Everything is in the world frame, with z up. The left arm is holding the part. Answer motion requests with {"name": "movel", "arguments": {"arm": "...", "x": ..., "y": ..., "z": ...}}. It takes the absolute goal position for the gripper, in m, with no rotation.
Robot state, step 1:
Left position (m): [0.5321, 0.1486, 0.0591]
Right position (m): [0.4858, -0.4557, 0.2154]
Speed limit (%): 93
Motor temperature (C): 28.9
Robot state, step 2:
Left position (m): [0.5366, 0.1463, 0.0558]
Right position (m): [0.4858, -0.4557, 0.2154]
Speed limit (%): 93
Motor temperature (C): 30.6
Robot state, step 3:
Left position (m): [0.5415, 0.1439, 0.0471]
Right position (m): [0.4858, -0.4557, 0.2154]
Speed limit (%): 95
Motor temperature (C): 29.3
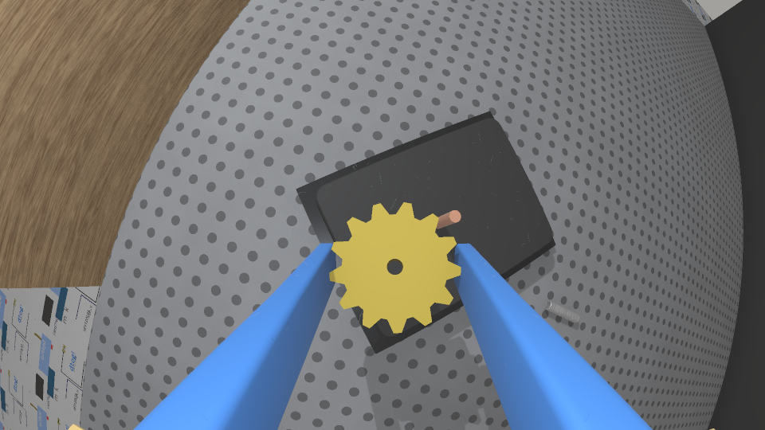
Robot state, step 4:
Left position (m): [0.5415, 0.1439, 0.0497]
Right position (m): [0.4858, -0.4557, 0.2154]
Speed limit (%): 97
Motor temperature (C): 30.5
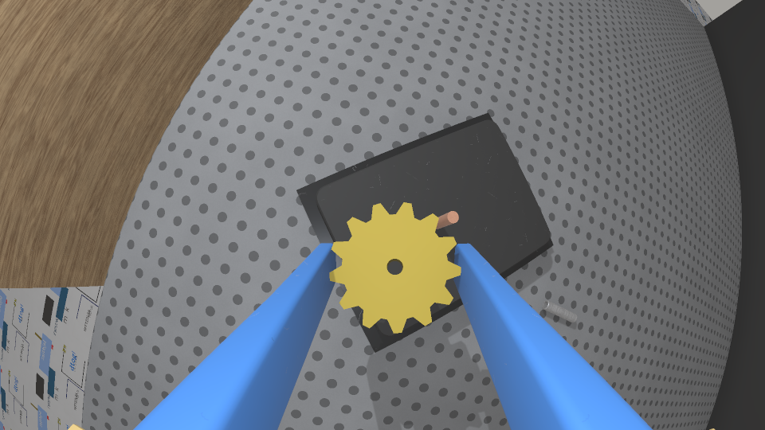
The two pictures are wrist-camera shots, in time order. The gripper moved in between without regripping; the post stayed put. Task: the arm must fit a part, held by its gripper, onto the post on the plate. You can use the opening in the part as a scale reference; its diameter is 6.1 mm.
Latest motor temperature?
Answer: 30.5 C

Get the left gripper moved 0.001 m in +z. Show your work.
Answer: Now at [0.5415, 0.1439, 0.0497]
Move by [0.0000, 0.0000, 0.0010]
x: 0.5415 + 0.0000 = 0.5415
y: 0.1439 + 0.0000 = 0.1439
z: 0.0497 + 0.0010 = 0.0507
Answer: {"name": "movel", "arguments": {"arm": "left", "x": 0.5415, "y": 0.1439, "z": 0.0507}}
